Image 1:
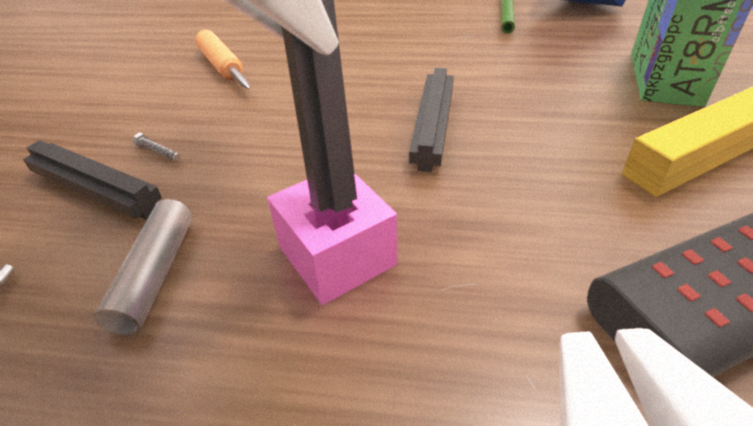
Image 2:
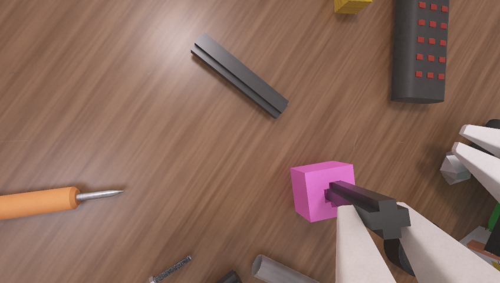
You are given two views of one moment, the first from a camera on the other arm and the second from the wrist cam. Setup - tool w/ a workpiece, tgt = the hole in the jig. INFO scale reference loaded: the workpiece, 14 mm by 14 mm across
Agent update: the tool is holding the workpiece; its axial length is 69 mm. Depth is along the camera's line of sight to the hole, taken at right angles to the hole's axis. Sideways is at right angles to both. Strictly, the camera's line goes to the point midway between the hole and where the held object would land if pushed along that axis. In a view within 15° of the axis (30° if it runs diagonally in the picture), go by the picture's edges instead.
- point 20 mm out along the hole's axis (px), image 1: [324, 163]
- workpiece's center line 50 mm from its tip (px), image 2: [369, 208]
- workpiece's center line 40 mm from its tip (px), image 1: [317, 80]
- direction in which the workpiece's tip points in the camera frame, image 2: [0.06, 0.05, 1.00]
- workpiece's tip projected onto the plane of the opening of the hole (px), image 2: [336, 191]
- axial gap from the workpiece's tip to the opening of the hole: 3.2 mm
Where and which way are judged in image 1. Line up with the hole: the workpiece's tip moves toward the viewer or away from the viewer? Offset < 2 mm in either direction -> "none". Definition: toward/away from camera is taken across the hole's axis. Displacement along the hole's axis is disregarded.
none
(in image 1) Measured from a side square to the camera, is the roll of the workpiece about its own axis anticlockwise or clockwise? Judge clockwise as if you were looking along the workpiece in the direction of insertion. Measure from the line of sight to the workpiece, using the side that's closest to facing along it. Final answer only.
anticlockwise
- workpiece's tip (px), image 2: [338, 192]
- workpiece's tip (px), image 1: [334, 202]
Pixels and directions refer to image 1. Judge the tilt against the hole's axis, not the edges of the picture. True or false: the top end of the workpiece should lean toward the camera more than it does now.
True
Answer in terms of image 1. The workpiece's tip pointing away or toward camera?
toward
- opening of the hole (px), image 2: [336, 194]
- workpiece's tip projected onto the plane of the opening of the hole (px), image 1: [335, 209]
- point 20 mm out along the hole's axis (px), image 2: [355, 201]
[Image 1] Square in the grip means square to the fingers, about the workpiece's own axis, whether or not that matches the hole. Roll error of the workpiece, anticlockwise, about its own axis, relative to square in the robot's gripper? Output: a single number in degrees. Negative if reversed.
3
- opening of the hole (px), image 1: [331, 211]
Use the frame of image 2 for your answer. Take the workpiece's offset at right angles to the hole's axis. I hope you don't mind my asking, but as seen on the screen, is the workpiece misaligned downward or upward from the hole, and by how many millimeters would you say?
Upward, 1.4 mm
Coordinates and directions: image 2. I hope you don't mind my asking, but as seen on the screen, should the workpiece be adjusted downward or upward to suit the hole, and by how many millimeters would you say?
Downward, 1.4 mm
